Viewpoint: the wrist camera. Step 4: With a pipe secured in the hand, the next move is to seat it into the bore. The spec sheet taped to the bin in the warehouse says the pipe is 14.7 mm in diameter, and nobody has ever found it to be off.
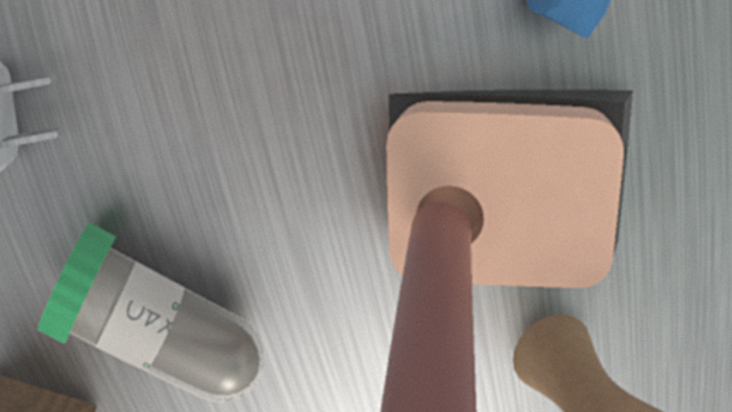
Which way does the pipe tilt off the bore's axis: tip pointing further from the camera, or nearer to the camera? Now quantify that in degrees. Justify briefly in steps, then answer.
Tip at (440, 230)
50 mm back along its center line: (433, 337)
If it were straight, that would be at (415, 328)
The difference has a component of 4.3 px further from the camera
At about 4.86 px/mm, that's 4.3 / 4.86 = 0.9 mm
Its rear end leans asin(0.9 / 50) = 1° that way, so its tip points nearer to the camera
Answer: nearer, 1 deg

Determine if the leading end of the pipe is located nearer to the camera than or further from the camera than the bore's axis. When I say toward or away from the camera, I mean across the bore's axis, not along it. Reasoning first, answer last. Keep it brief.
Tip at (440, 230), bore at (449, 218)
Gap along the axis ≈ 4.1 mm
Pushed straight in, it lands at (442, 224)
Its miss has a component of 7.6 px further from the camera
Scale that way ≈ 3.75 px/mm
Offset = 7.6 / 3.75 = 2.0 mm
Answer: further
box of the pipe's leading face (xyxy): [411, 202, 470, 257]
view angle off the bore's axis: 20 deg
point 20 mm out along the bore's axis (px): (442, 248)
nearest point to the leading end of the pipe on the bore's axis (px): (448, 224)
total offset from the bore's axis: 2.5 mm
